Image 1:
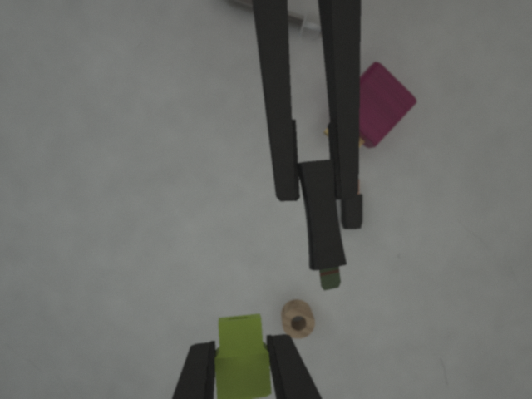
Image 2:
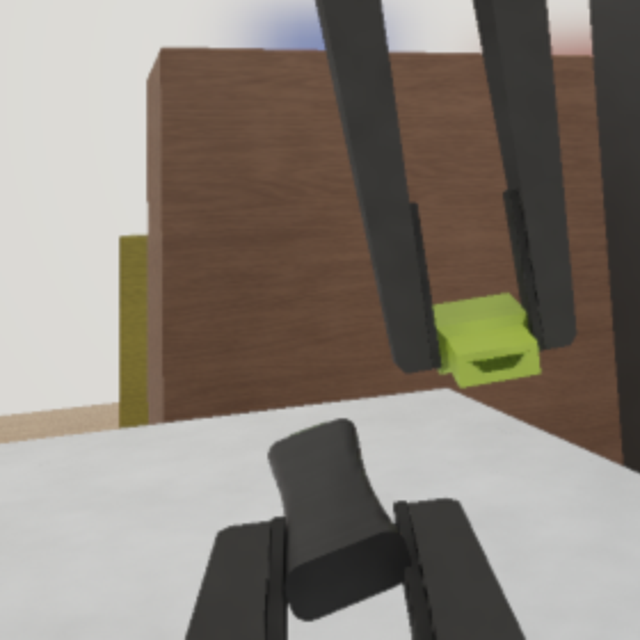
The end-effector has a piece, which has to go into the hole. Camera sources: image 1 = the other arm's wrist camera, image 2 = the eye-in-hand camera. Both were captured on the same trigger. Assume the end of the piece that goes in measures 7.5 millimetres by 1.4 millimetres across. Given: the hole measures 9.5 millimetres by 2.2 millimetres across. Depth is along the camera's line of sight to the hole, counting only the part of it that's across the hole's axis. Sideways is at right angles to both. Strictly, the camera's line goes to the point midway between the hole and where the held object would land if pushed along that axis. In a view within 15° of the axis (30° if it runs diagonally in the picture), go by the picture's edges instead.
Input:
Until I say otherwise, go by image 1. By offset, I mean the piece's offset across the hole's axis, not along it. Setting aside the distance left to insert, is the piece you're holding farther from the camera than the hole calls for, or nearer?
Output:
Farther

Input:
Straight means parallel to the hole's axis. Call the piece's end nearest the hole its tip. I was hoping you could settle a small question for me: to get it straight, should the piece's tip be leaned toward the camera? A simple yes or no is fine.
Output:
Yes

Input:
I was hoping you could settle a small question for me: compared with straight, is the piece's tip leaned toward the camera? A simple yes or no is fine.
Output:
No

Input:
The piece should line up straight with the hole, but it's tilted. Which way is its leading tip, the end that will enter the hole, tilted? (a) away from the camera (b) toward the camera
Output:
a

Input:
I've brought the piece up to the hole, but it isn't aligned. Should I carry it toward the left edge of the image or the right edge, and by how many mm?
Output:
The left edge, 31.1 mm

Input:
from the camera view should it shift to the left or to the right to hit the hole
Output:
to the left

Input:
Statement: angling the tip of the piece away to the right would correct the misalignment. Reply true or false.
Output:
false

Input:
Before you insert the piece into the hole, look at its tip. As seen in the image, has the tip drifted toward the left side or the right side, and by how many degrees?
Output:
The right side, 3 degrees

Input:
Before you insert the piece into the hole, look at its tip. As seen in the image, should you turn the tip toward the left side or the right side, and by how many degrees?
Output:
The left side, 3 degrees
